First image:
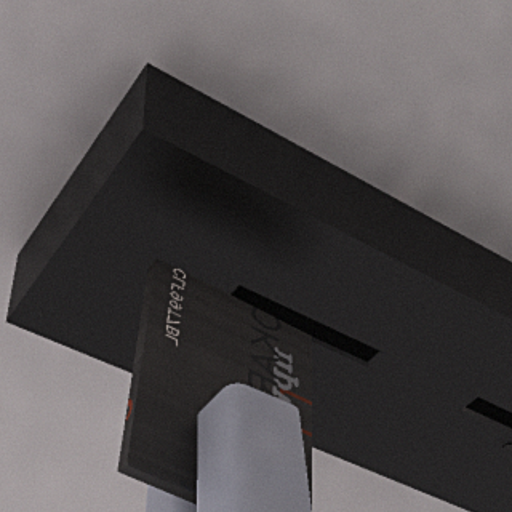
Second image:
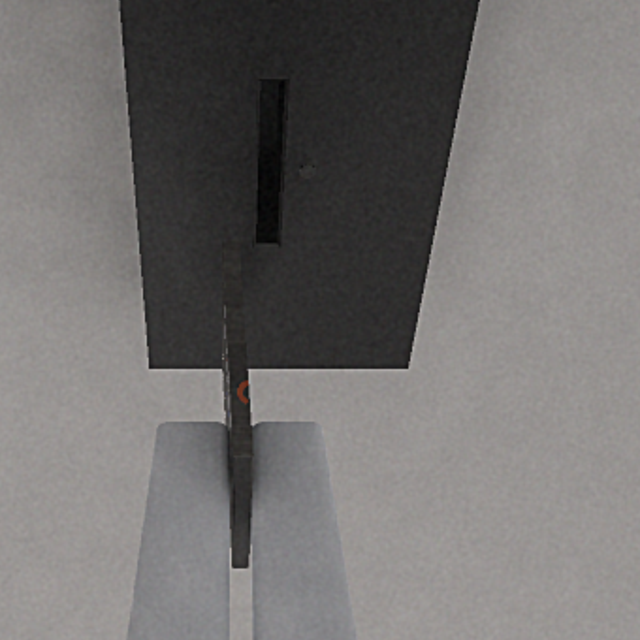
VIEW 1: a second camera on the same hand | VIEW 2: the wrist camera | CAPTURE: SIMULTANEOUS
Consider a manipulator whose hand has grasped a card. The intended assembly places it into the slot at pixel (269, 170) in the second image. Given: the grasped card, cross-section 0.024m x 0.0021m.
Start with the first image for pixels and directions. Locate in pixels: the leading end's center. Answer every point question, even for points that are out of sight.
(232, 301)
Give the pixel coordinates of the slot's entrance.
(306, 327)
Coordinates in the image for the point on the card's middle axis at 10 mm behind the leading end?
(228, 359)
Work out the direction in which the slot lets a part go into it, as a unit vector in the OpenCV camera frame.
[0.00, -0.74, 0.67]
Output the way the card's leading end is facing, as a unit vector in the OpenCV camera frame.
[0.07, -0.75, 0.66]
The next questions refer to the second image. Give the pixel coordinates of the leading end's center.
(230, 306)
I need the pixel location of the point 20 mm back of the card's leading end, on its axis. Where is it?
(237, 430)
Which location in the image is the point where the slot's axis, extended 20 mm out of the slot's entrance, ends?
(274, 280)
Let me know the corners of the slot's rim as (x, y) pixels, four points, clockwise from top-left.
(260, 82), (285, 82), (277, 245), (255, 245)
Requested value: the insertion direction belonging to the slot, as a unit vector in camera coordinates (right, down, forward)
[0.00, -0.75, 0.67]
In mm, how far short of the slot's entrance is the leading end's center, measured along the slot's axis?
7.7 mm
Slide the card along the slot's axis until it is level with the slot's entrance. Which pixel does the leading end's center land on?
(229, 266)
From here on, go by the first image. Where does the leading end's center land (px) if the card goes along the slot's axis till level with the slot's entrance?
(231, 261)
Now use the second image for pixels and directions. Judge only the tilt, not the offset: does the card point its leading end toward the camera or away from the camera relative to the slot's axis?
Toward
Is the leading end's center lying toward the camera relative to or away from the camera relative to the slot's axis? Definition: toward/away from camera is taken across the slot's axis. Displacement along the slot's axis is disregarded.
Away
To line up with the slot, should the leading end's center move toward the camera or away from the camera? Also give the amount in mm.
Toward, 15.9 mm
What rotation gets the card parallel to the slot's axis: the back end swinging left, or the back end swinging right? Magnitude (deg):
Left, 2 deg
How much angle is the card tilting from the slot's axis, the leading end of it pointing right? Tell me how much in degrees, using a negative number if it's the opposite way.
-2
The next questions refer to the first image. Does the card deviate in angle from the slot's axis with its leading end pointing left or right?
Right
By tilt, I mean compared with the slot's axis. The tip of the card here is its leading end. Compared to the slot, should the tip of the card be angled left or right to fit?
Left.
